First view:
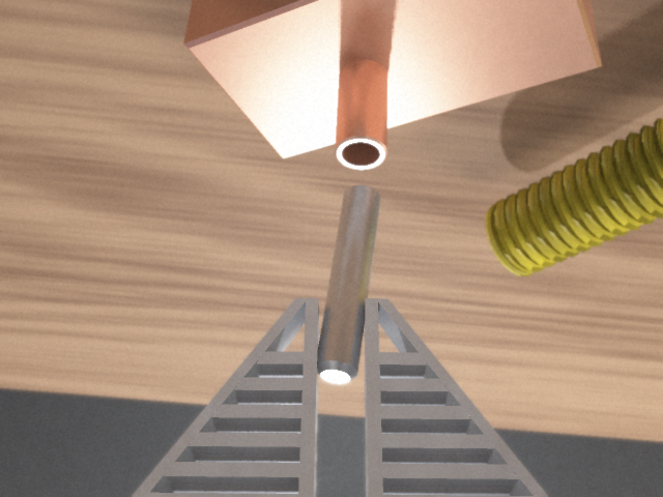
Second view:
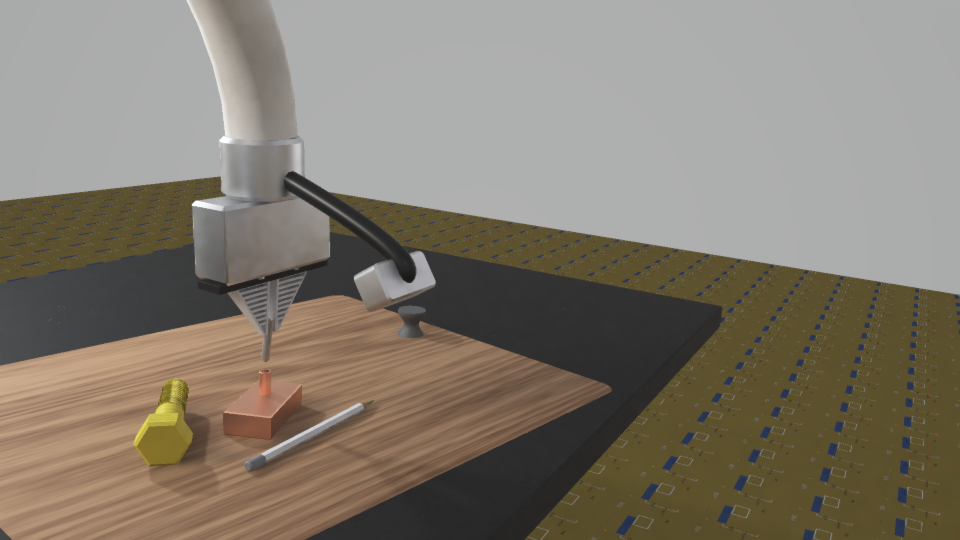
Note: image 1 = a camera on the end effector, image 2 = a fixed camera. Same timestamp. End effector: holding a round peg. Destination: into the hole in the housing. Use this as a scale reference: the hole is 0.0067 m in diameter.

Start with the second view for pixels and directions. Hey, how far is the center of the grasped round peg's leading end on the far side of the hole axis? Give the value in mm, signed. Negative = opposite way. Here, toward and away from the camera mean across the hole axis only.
-0.7
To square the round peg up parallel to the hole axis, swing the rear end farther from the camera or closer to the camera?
Closer
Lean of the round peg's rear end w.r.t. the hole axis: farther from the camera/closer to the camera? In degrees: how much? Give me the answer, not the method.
Farther, 2 degrees
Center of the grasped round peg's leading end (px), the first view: [362, 192]
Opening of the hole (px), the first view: [360, 154]
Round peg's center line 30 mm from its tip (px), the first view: [338, 353]
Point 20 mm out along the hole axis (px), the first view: [357, 253]
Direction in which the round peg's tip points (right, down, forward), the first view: [0.14, -0.82, 0.56]
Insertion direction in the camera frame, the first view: [0.05, -0.85, 0.53]
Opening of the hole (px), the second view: [265, 371]
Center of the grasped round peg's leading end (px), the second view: [265, 360]
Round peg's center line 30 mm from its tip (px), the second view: [269, 322]
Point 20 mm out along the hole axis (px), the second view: [265, 346]
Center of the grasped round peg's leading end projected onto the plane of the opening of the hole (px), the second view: [265, 371]
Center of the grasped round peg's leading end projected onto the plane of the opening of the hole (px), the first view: [364, 152]
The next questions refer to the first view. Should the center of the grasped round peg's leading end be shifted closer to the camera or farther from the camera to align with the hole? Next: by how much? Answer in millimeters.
Farther, 0.5 mm
